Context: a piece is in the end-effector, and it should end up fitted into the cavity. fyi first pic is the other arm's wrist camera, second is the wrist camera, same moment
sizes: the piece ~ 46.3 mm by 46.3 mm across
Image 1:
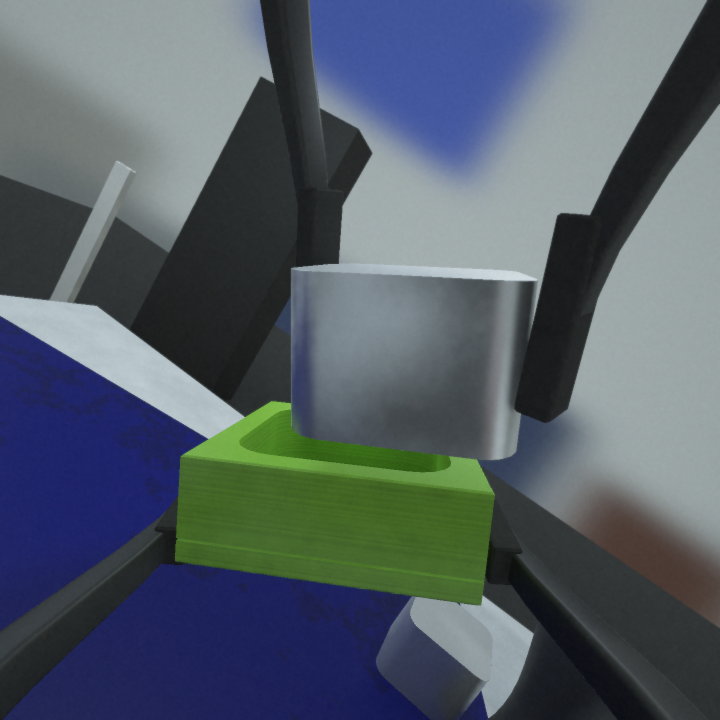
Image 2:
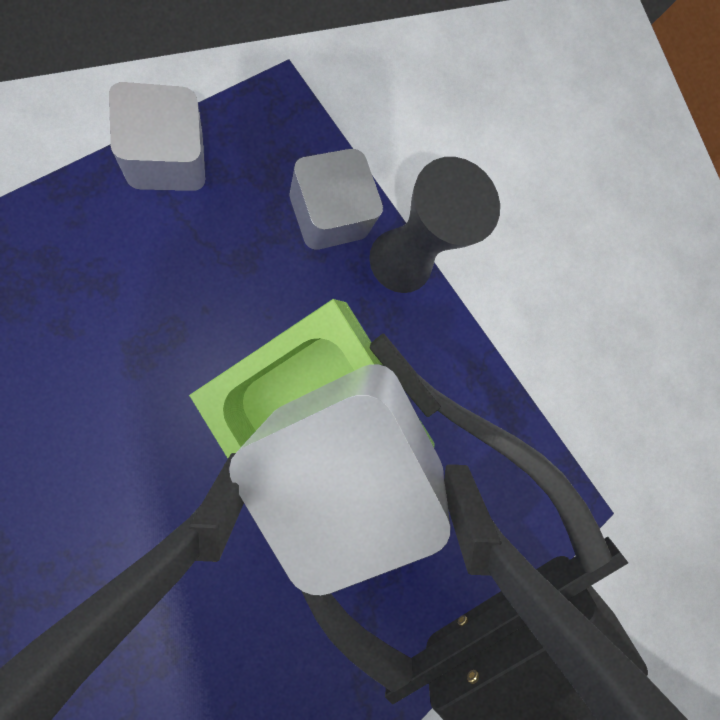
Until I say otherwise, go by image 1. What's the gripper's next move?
Tilt the piece's rear end 2° right and 9° to the far side, pivoting on its leading end. Turn it 6° counterclockwise, as seen from its rear end. Shift the piece 13.6 mm left and 14.6 mm to the far side. Then slide it straight in.
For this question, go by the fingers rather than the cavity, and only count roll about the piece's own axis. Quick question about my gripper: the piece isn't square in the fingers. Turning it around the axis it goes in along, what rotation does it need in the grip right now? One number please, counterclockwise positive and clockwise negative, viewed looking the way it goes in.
-31°
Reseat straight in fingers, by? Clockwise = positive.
+31°
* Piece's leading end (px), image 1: (407, 409)
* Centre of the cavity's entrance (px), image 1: (351, 434)
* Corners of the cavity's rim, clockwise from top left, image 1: (225, 449), (285, 406), (438, 423), (455, 477)
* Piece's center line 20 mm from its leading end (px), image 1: (413, 326)
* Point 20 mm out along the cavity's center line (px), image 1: (358, 361)
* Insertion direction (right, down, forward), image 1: [-0.09, 0.99, 0.10]
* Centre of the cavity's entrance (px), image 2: (306, 426)
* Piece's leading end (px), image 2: (354, 449)
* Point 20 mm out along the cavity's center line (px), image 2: (287, 440)
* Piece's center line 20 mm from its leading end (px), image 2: (345, 478)
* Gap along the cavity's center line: 11.2 mm
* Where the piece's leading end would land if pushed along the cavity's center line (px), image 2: (360, 440)
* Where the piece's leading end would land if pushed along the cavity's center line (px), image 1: (403, 455)
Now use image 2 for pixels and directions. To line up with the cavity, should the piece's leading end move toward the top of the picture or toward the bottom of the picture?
Up
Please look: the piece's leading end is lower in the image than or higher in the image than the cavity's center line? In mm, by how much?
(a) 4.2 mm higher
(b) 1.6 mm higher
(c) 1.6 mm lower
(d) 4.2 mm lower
d
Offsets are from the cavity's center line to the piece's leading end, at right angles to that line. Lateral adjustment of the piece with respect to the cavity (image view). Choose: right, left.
Left
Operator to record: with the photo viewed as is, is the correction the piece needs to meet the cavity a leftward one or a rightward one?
Leftward
